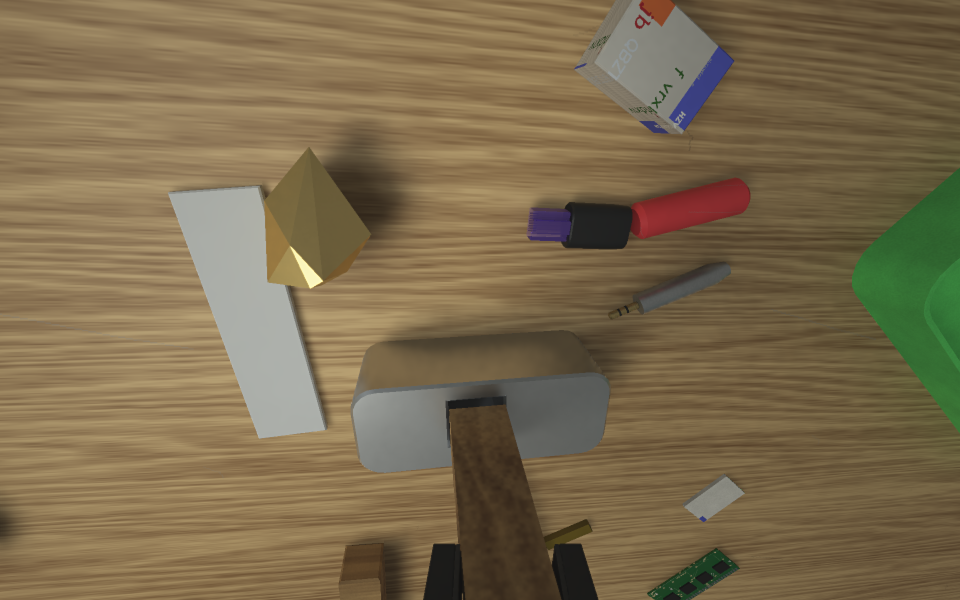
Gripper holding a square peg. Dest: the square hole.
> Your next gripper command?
It's lined up and straight, so push it straight in.
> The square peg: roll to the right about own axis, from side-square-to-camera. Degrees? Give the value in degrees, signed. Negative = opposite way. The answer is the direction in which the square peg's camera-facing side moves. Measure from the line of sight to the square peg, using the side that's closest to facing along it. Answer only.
7.3
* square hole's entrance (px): (476, 422)
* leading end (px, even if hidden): (477, 427)
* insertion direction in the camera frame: [-0.13, -0.41, 0.91]
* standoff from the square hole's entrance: 3 mm
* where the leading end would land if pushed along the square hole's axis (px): (476, 422)
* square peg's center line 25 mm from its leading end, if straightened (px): (486, 479)
